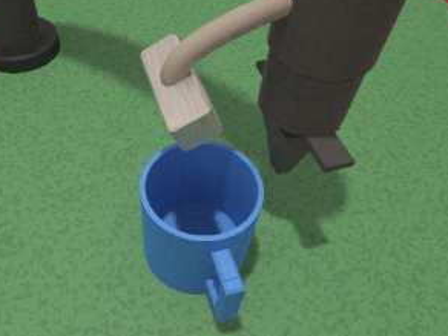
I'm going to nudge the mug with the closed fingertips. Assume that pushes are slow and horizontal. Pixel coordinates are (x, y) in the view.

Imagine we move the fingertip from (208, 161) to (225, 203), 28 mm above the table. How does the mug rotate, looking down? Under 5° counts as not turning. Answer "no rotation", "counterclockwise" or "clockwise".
clockwise
